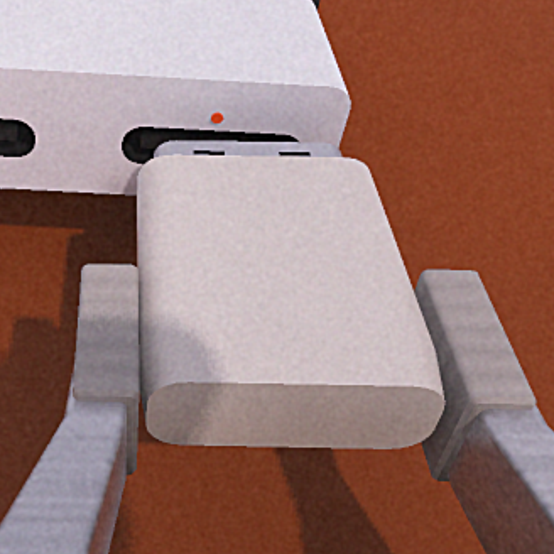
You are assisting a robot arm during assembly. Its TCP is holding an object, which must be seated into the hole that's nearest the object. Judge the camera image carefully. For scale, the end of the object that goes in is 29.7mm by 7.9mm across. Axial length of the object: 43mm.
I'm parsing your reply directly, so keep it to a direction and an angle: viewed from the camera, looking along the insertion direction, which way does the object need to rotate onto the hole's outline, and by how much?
clockwise 3°

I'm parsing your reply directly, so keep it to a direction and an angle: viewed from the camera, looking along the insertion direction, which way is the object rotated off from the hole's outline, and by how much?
counterclockwise 3°
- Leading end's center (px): (246, 159)
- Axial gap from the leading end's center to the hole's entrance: 5.8 mm
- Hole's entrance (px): (211, 149)
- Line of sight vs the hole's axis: 42°

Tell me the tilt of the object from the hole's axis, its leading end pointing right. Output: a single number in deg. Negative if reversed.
0
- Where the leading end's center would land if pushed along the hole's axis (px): (242, 135)

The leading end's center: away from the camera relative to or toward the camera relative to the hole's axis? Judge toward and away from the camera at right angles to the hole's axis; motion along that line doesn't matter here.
Toward

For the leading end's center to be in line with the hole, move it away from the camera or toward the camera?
Away
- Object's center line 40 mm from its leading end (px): (287, 390)
